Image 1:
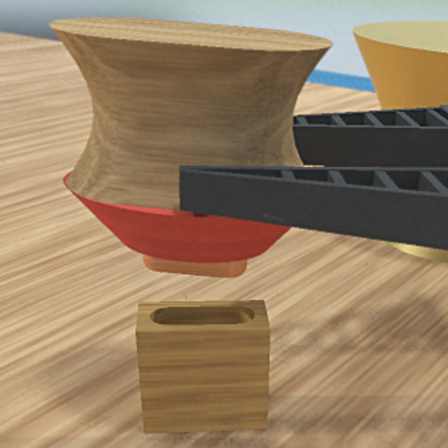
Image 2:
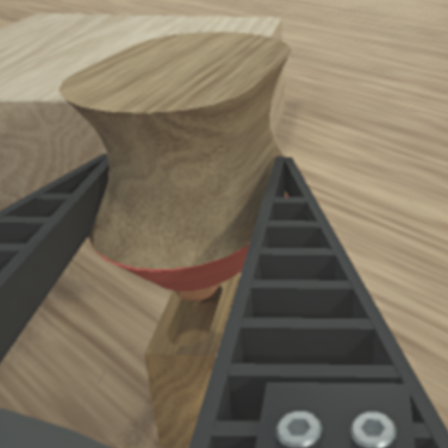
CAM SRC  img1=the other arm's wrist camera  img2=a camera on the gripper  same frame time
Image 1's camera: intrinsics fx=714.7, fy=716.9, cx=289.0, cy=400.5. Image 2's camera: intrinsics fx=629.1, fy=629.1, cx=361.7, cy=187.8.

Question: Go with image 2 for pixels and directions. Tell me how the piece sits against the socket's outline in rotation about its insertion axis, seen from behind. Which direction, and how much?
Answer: Clockwise, 12 degrees
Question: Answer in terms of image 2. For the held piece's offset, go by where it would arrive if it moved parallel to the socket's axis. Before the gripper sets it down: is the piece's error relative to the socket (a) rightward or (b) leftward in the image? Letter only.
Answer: a
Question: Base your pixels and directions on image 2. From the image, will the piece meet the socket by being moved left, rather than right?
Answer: Yes
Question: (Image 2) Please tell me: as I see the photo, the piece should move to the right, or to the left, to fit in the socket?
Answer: To the left
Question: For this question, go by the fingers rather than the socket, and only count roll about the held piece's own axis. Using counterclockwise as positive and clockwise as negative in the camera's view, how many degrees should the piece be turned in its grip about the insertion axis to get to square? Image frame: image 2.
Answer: +12°
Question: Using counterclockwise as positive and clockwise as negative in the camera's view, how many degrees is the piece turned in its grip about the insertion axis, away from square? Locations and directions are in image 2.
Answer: -12°
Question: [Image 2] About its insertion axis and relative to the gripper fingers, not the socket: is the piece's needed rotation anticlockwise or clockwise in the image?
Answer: anticlockwise
